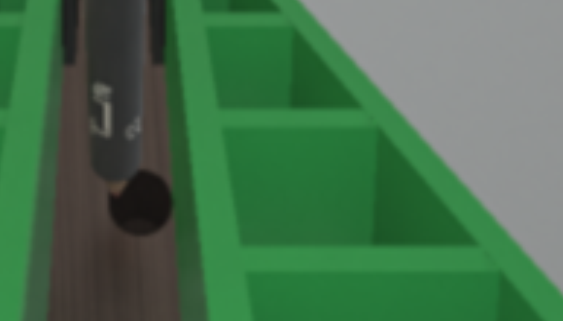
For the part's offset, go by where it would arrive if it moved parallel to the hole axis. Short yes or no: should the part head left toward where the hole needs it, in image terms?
No

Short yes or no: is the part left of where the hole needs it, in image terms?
Yes

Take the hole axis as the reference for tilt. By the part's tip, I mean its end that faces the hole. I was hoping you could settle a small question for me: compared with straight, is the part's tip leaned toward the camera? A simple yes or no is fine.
Yes

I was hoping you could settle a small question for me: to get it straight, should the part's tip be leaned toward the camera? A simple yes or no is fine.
No

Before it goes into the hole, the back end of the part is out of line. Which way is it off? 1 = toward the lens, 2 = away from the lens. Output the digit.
2

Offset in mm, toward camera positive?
2 mm

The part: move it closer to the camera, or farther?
Farther

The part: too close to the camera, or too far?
Too close
